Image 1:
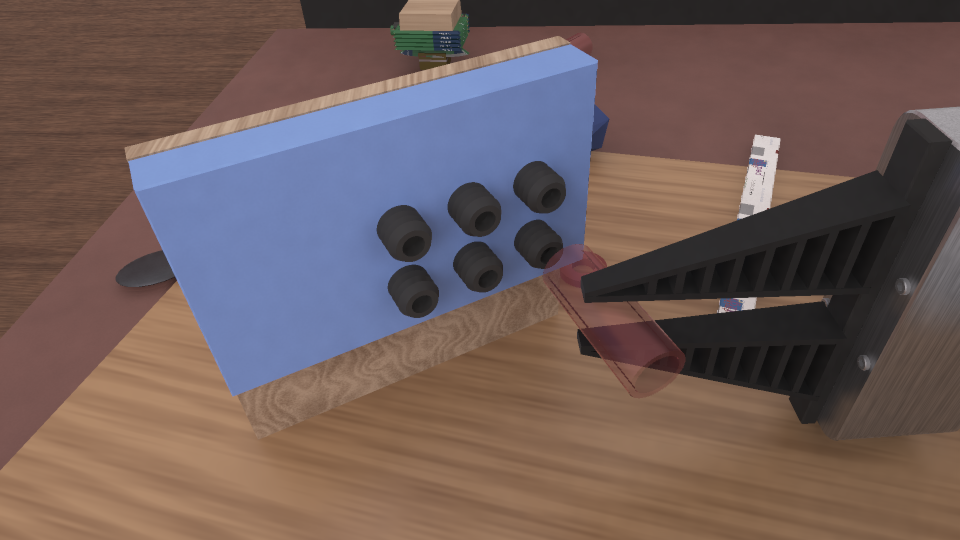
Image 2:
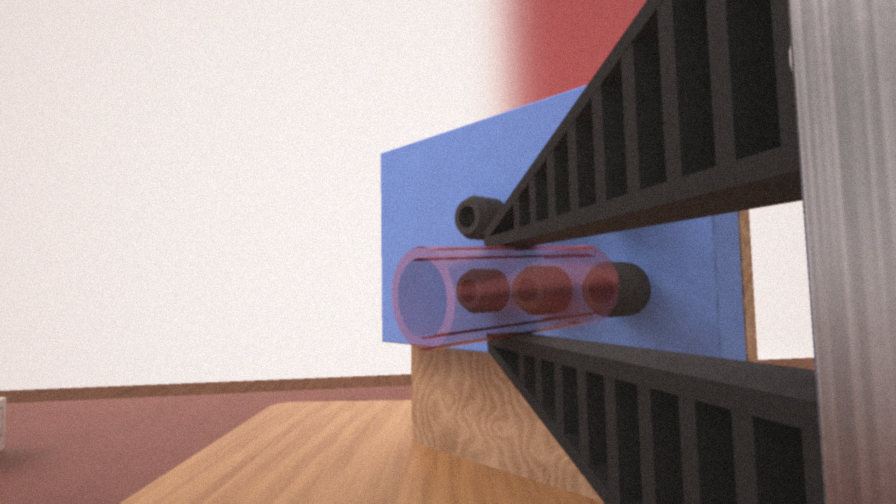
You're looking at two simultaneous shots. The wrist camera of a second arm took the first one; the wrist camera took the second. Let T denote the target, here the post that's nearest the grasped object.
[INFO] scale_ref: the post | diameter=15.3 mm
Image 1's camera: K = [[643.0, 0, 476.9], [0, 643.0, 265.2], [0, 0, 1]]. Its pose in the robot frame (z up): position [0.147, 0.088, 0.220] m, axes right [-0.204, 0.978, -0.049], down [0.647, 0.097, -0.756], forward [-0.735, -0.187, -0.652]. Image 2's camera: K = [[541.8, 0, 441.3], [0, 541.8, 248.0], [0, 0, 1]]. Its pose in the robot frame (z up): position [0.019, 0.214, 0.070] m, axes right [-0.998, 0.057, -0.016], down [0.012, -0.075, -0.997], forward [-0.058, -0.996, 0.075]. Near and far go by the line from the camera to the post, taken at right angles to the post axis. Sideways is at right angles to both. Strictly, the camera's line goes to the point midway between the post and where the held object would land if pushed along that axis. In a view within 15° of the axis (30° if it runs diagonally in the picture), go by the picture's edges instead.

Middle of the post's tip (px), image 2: (601, 289)
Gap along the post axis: 9.7 mm
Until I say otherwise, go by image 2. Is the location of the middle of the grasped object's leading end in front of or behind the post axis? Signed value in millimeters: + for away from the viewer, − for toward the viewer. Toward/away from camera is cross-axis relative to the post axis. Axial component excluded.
-1.3
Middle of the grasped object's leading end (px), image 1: (567, 266)
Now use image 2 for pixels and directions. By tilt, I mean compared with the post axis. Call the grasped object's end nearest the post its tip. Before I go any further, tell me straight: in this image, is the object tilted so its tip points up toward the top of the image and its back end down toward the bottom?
Yes
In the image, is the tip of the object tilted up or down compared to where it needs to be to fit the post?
up
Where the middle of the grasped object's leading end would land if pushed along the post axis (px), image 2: (605, 284)
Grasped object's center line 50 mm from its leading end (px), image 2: (432, 297)
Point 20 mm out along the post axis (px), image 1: (580, 287)
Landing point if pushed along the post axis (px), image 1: (552, 251)
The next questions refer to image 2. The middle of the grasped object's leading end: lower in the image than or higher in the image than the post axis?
Higher
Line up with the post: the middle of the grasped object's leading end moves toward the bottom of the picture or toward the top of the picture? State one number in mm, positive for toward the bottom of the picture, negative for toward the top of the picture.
1.4
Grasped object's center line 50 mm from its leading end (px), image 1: (651, 368)
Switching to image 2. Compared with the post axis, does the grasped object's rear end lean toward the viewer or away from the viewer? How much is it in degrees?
Away, 3°
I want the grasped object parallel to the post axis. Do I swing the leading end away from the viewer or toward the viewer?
Away
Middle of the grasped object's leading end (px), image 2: (584, 284)
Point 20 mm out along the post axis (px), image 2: (556, 290)
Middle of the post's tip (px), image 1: (549, 255)
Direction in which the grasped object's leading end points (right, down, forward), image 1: [-0.41, -0.61, 0.67]
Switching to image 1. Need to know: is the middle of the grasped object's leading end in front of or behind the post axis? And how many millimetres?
In front, 0.5 mm
